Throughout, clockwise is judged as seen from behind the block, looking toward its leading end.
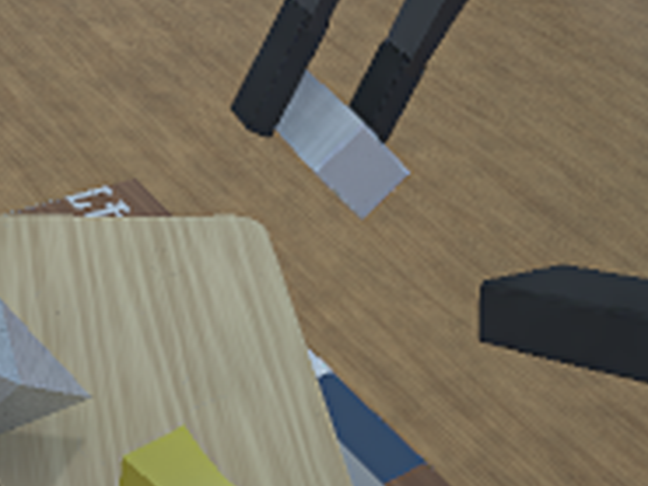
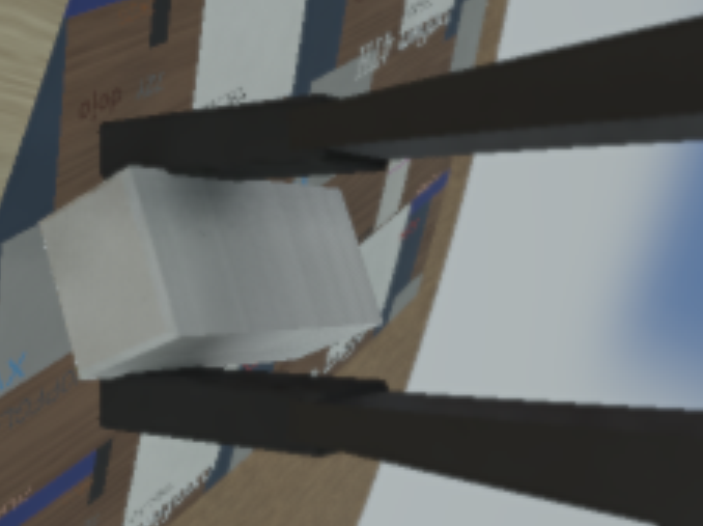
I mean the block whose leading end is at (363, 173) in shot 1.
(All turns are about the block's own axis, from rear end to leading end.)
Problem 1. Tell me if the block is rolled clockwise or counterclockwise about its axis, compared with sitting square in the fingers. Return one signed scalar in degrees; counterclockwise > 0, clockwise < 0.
+21
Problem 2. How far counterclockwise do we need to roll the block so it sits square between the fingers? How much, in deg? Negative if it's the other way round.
-21
